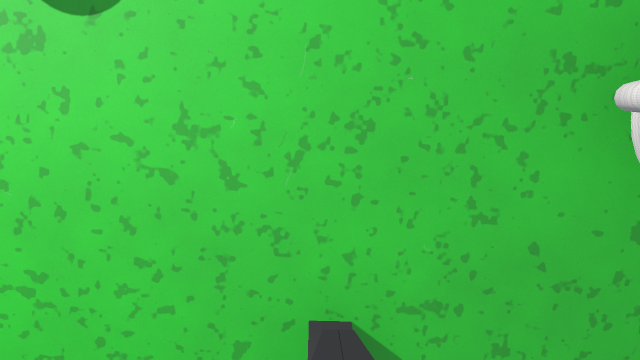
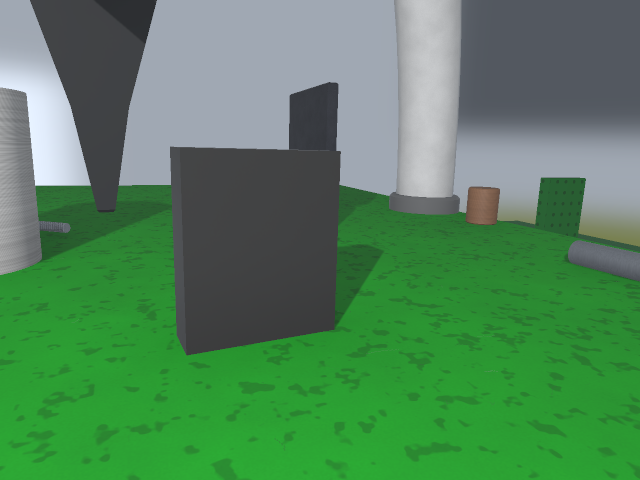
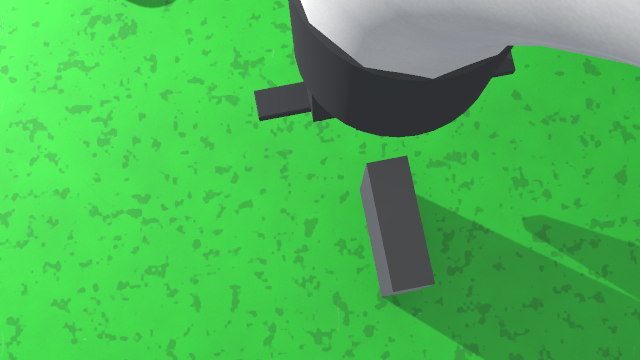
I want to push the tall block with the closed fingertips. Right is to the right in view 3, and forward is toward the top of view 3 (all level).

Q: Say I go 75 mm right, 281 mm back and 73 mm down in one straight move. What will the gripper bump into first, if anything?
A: The tall block
